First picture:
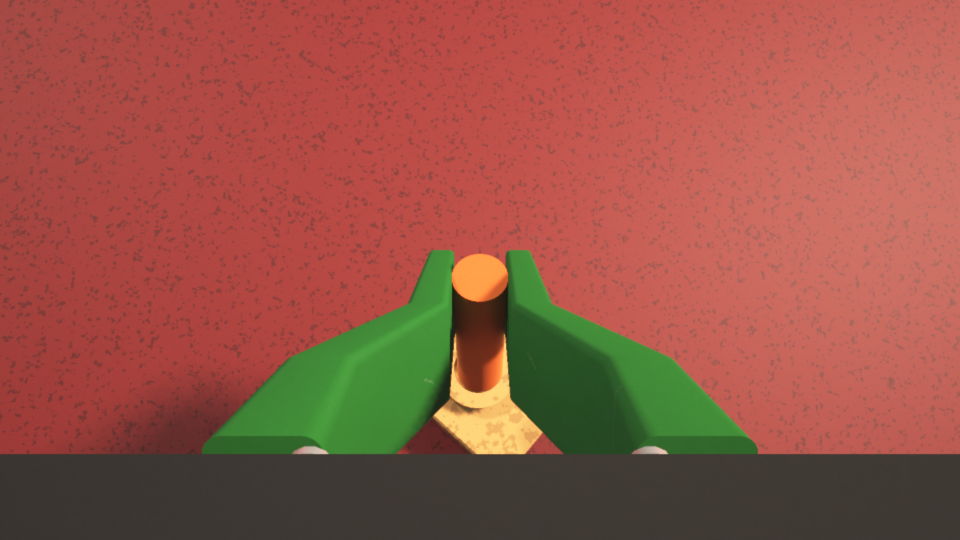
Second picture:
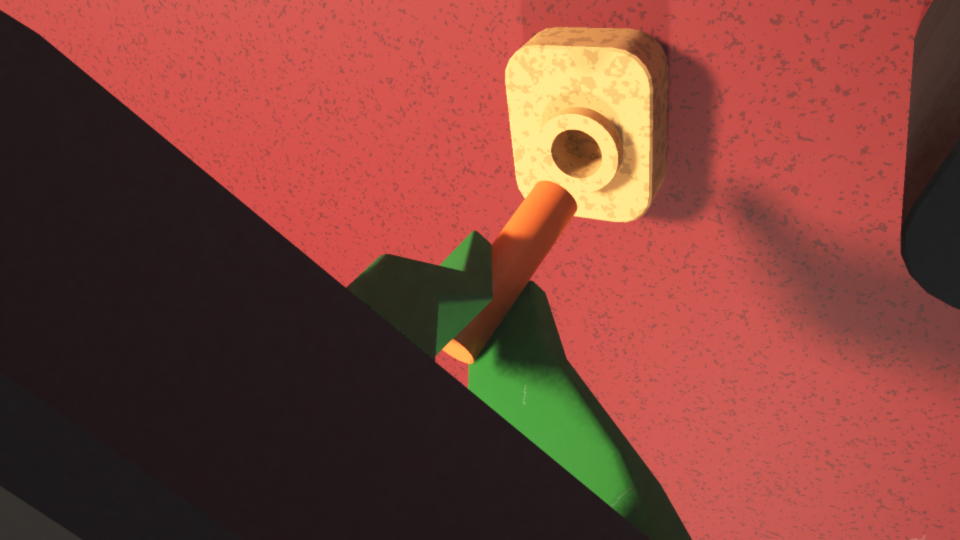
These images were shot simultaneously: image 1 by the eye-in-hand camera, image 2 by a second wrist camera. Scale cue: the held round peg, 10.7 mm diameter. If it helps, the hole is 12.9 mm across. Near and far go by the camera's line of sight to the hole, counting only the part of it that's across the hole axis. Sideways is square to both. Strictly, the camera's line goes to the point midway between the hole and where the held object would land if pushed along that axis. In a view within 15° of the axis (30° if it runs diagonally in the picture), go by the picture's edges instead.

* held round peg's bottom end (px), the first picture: x=480, y=370
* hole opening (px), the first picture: x=478, y=368
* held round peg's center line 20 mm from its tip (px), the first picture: x=480, y=330
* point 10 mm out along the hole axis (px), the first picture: x=482, y=365
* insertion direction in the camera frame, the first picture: [-0.12, 0.21, 0.97]
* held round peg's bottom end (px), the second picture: x=555, y=198
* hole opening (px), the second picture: x=576, y=154
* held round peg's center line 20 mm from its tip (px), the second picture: x=507, y=266
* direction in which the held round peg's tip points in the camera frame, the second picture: [0.54, -0.75, 0.38]
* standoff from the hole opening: 20.4 mm
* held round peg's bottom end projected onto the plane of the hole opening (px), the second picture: x=587, y=155
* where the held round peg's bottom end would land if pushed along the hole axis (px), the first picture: x=470, y=376
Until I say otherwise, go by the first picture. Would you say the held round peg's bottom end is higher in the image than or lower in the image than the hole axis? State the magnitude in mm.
2.2 mm lower
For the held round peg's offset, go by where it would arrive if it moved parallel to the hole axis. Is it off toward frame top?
No
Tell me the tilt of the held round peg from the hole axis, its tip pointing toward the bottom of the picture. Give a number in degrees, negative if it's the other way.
+21
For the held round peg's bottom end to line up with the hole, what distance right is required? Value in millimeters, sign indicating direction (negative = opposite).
+1.9
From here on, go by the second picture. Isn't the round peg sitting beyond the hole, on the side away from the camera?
No
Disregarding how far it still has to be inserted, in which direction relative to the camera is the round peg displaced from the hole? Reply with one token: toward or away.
toward
